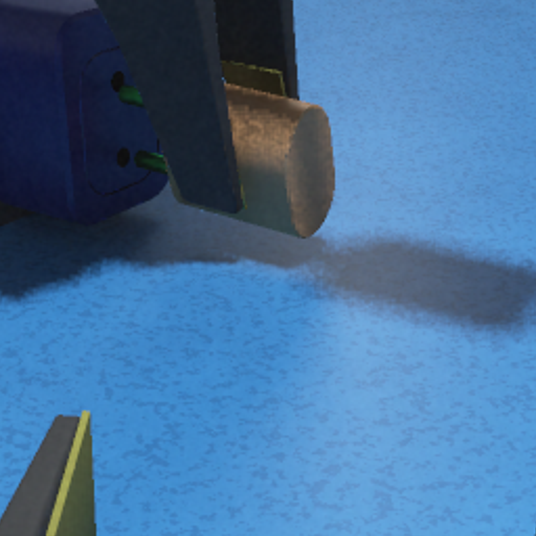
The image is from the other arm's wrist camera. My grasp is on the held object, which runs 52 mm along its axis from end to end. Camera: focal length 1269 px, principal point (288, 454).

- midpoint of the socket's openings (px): (120, 120)
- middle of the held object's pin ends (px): (130, 126)
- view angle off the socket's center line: 50 deg
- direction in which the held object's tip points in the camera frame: [-0.86, -0.32, 0.41]
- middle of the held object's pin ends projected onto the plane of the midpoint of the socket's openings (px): (121, 124)
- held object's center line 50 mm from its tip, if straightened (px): (297, 161)
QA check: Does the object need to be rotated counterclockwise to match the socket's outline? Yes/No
No
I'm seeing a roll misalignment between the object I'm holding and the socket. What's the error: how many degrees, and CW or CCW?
19° CCW
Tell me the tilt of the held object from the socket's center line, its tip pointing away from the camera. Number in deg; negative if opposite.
-5
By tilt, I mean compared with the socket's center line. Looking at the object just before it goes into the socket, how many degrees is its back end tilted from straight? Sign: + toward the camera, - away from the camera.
-5°
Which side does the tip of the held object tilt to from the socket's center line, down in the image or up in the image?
up
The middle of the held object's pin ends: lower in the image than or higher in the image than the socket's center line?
lower
